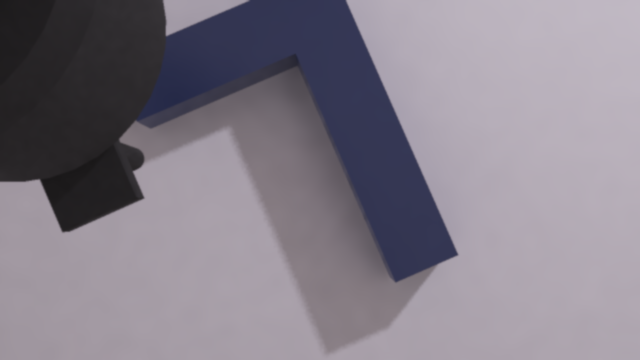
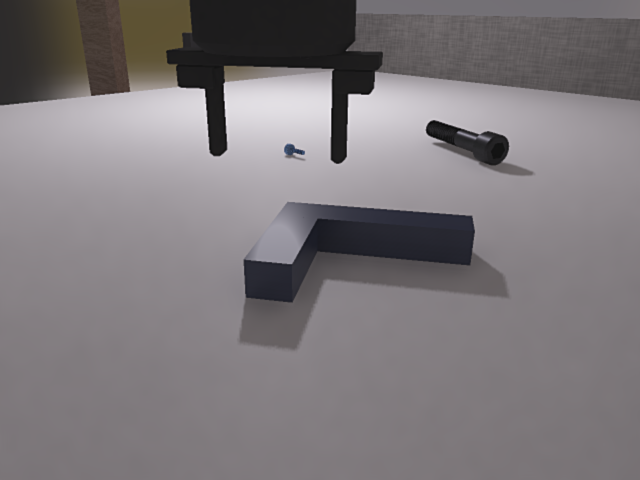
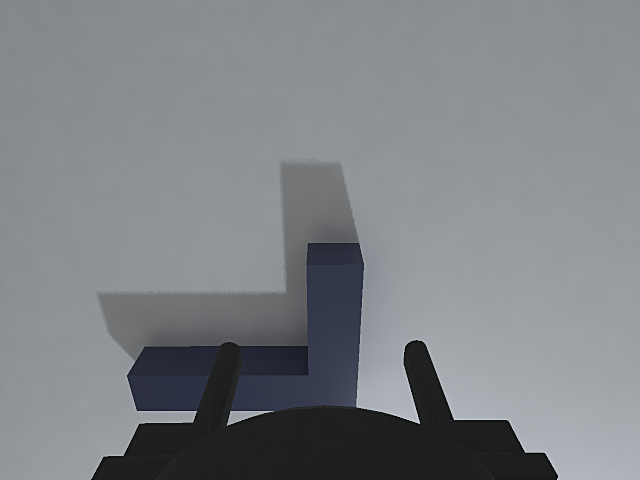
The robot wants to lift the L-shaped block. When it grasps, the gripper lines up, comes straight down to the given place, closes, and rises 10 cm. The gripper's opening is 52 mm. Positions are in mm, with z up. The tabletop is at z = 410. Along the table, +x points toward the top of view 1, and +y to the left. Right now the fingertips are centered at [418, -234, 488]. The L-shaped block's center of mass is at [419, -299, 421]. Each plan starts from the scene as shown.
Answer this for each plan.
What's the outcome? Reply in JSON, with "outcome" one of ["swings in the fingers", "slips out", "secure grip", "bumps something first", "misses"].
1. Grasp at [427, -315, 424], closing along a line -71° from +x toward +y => {"outcome": "slips out"}
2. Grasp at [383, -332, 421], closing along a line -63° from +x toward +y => {"outcome": "secure grip"}
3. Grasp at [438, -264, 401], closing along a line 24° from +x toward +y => {"outcome": "bumps something first"}
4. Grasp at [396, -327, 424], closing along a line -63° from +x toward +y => {"outcome": "secure grip"}
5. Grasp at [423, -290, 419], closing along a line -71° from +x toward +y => {"outcome": "bumps something first"}
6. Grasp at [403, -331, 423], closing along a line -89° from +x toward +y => {"outcome": "slips out"}
